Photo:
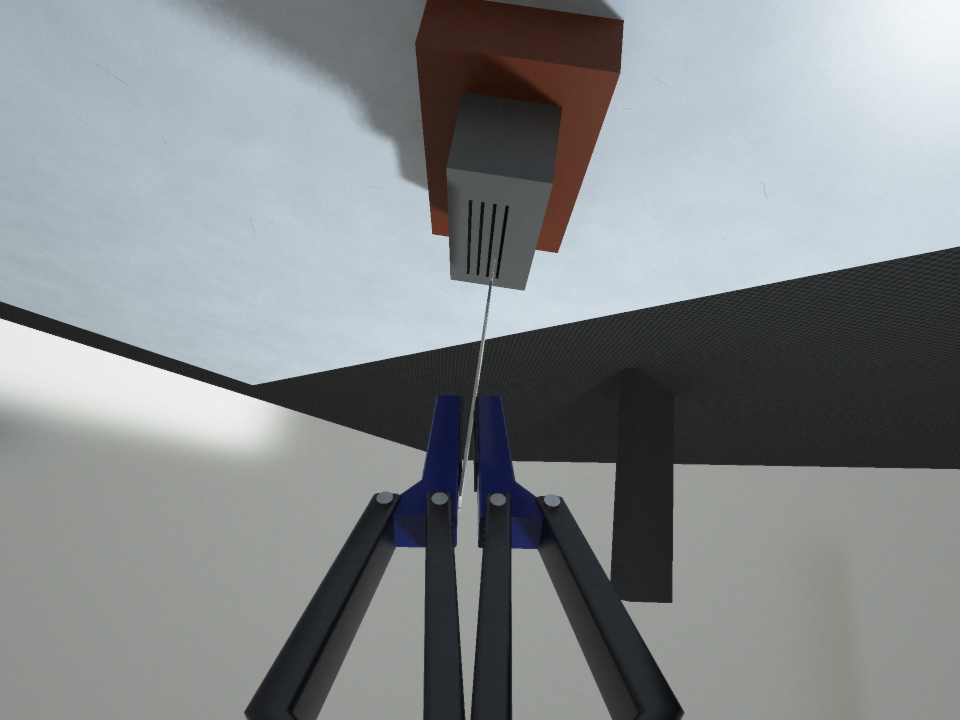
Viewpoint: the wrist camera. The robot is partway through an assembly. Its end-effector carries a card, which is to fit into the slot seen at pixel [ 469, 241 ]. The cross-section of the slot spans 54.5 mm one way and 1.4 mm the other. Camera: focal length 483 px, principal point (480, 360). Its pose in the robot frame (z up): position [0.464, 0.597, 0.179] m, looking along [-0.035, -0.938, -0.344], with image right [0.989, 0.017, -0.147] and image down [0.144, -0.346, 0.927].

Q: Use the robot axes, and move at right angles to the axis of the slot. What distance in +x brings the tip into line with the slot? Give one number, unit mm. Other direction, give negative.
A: -12.2
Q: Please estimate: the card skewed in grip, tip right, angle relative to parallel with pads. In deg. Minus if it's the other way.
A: +7
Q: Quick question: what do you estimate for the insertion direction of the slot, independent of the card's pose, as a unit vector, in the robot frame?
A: [0.00, 0.00, -1.00]
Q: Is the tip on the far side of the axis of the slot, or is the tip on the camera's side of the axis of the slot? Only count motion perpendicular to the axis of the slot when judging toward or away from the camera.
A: far side
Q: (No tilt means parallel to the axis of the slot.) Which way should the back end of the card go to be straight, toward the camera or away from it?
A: Away from the camera, by 2°.
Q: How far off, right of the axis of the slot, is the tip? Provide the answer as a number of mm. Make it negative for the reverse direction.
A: +12.5
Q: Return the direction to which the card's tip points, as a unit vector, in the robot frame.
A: [-0.01, -0.03, -1.00]
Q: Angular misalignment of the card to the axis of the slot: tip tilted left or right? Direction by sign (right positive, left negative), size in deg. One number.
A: -1
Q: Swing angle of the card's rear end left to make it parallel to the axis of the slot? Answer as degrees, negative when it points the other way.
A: +1
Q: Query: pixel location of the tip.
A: (490, 293)
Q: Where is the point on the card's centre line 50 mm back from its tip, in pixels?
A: (473, 407)
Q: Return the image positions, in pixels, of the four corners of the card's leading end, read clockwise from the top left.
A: (493, 259), (495, 259), (487, 321), (485, 320)
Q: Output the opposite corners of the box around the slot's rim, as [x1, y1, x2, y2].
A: [466, 201, 472, 273]
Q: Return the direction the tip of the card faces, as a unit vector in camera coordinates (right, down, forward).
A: [0.13, -0.92, 0.37]
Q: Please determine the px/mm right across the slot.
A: 2.3
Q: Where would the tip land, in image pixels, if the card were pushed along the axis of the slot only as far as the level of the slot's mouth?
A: (496, 251)
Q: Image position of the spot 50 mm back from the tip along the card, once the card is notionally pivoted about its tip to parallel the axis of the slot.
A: (471, 408)
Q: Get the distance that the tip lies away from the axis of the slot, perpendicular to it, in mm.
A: 12.9 mm
